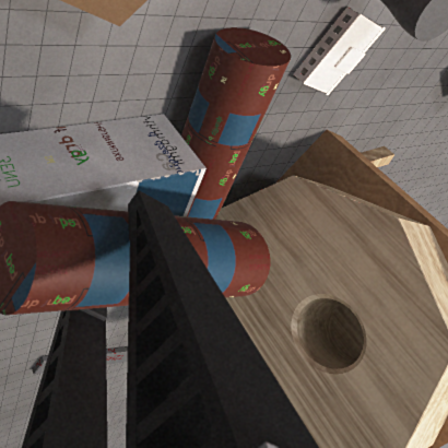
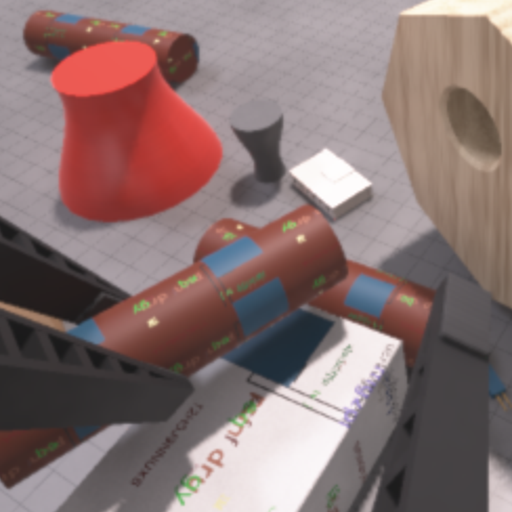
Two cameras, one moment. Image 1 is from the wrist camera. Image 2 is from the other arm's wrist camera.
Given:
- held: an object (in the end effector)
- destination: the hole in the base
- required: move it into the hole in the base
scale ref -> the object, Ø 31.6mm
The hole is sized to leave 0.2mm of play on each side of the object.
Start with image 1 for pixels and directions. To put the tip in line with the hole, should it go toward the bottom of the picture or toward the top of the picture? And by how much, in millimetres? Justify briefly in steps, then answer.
Tip at (236, 258), hole at (326, 332)
Gap along the axis ≈ 60.1 mm
Pushed straight in, it lands at (306, 264)
Its miss has a component of 69.0 px toward the top of the picture
Scale that way ≈ 2.13 px/mm
Offset = 69.0 / 2.13 = 32.4 mm
So: Down, 32.4 mm
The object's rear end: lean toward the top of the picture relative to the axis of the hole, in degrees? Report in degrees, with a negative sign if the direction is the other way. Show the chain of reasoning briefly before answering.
Tip at (236, 258)
50 mm back along its center line: (156, 257)
If it were straight, that would be at (156, 251)
The difference has a component of 6.5 px toward the bottom of the picture
At about 2.78 px/mm, that's 6.5 / 2.78 = 2.3 mm
Its rear end leans asin(2.3 / 50) = 3° that way, so its tip points toward the top of the picture
So: -3
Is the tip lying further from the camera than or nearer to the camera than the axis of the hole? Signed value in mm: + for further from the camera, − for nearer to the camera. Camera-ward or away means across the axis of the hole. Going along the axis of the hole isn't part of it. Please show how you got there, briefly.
Image 1: tip at (236, 258), hole at (326, 332)
Image 2: tip at (323, 242), hole at (469, 128)
Let g be the gap along the axis, d the offset away from image 1's camera, and s the offset downward in image 1
s ≈ -32.4 mm
In image 1 it looks 27.6 mm out along the axis: 0.44 g + 0.89 d + 0.12 s = 27.6
In image 2 it looks 67.7 mm out along the axis: 0.87 g - 0.07 d - 0.49 s = 67.7
Solving: g = 60.0 mm, d = 5.7 mm
So: 5.7
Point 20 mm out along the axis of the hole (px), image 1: (305, 334)
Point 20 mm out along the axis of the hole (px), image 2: (427, 152)
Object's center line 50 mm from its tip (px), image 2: (194, 317)
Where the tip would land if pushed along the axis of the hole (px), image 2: (449, 168)
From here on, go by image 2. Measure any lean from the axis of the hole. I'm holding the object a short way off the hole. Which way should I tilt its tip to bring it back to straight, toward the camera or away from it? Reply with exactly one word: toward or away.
toward
